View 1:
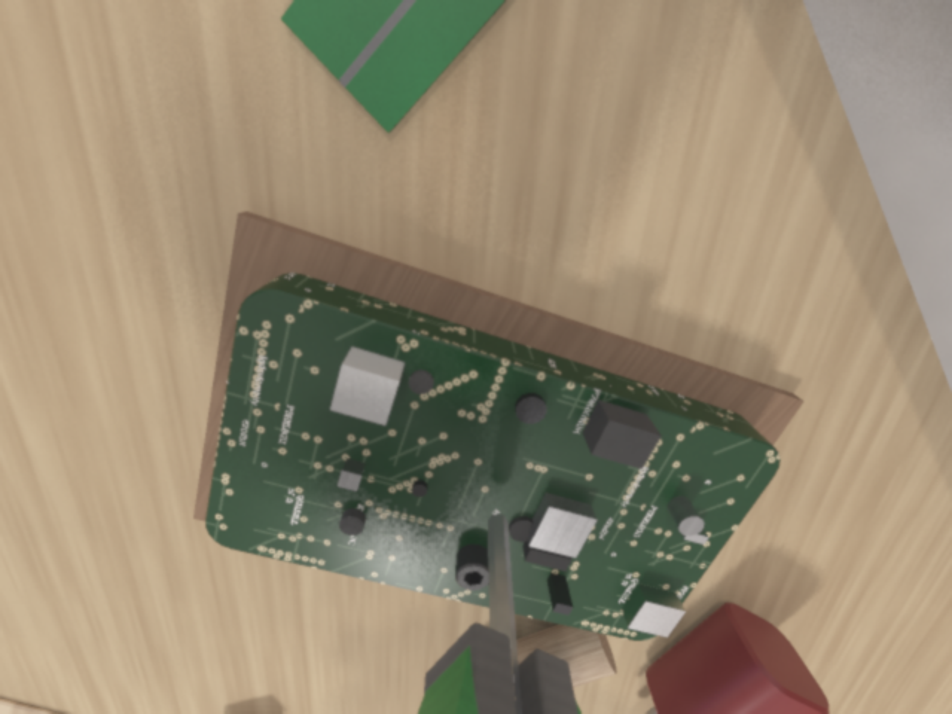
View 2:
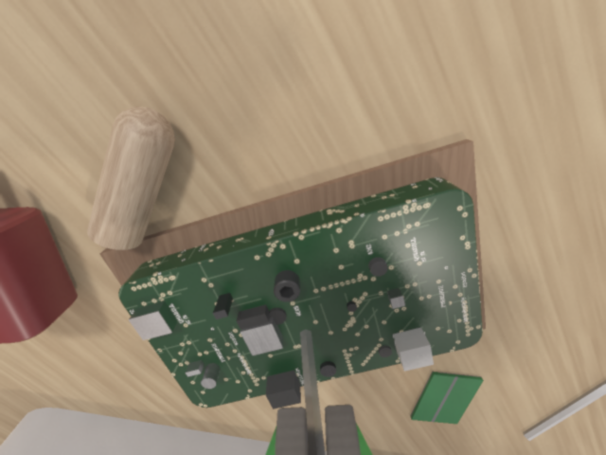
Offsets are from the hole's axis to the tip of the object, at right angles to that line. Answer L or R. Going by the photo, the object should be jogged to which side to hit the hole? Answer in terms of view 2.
L
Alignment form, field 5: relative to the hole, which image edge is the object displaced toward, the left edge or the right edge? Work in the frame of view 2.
Right edge
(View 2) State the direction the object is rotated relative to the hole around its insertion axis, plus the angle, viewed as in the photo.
clockwise, 14°
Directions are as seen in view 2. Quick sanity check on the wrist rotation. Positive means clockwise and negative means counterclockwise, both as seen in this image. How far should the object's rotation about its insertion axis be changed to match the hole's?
-14°
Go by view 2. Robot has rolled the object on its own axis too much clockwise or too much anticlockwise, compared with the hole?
clockwise
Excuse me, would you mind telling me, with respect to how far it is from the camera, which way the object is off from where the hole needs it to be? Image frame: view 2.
Too far from the camera
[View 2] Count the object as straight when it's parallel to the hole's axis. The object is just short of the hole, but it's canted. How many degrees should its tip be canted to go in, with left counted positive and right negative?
-2°
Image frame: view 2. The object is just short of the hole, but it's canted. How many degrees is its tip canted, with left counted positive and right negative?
+2°
